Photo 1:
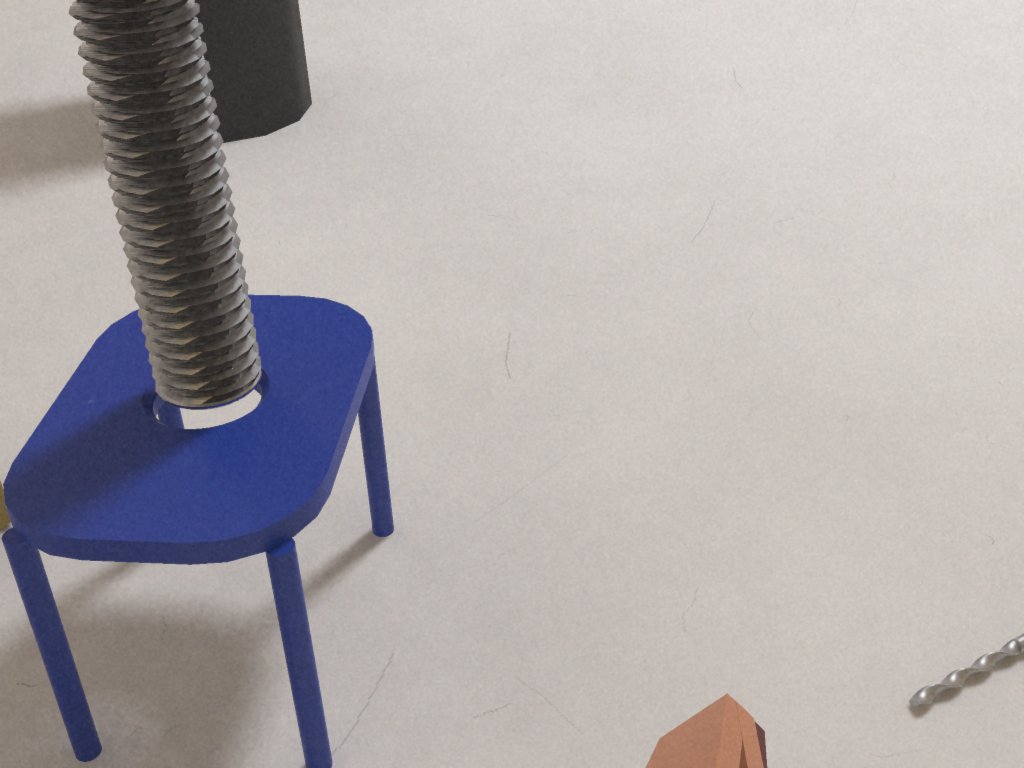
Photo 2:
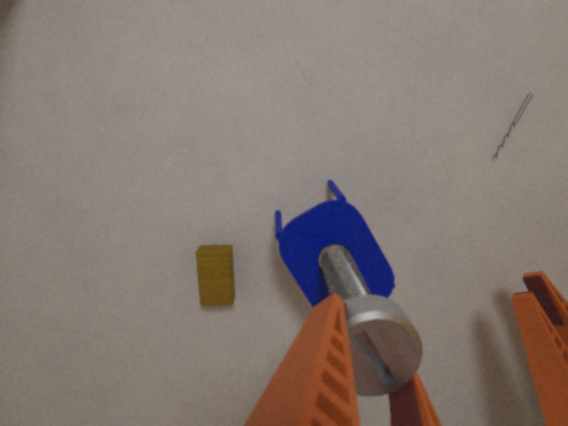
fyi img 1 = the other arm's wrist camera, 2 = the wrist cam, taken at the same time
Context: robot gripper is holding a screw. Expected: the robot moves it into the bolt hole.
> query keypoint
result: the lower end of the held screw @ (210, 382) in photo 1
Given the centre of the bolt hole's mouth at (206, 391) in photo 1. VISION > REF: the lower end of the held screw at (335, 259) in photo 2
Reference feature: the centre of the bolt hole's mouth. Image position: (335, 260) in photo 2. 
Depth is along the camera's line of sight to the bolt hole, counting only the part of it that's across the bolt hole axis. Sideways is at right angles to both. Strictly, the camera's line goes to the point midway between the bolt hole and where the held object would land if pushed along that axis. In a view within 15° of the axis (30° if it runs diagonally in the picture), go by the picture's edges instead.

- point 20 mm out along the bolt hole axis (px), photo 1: (187, 299)
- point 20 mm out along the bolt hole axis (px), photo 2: (340, 273)
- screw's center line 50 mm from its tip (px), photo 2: (350, 297)
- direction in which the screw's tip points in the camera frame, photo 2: [-0.03, -0.26, 0.96]
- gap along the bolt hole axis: 1.5 mm
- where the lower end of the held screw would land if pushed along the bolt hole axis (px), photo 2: (335, 258)
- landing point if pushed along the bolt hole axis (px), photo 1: (211, 388)
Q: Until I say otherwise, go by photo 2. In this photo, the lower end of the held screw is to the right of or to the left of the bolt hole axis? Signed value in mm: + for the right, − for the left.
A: 0.5
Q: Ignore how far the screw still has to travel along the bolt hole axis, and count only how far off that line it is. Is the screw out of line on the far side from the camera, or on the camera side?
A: On the camera side, 1.1 mm.
